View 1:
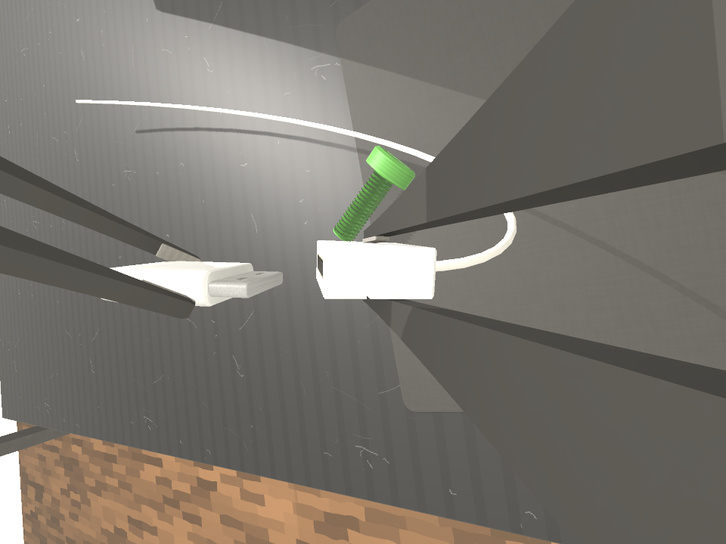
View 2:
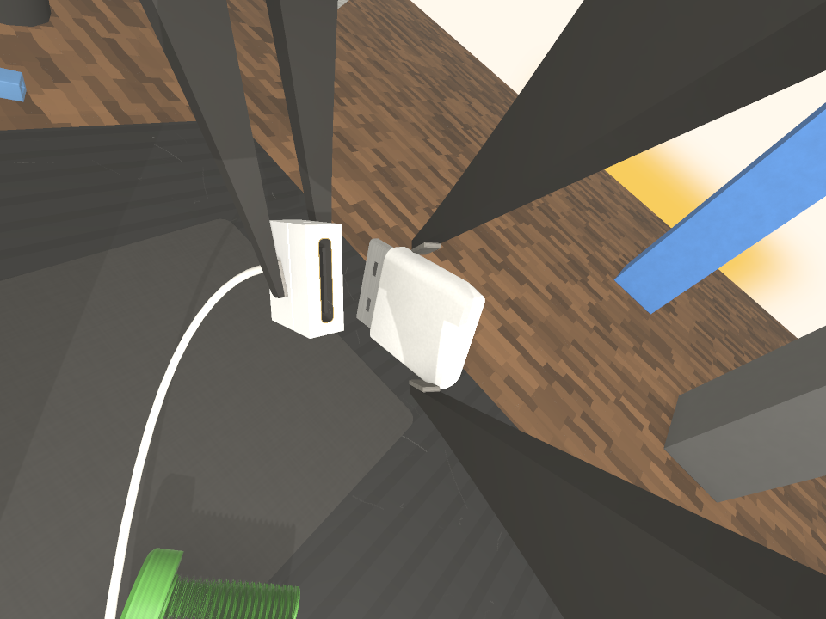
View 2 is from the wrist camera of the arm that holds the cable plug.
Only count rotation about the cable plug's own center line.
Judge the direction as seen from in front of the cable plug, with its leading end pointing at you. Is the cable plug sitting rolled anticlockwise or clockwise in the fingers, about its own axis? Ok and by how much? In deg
Clockwise, 13 deg
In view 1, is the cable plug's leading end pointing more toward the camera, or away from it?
Toward
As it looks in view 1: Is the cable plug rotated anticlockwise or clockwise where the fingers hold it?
Clockwise
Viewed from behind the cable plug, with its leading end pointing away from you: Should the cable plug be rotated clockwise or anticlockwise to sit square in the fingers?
Clockwise
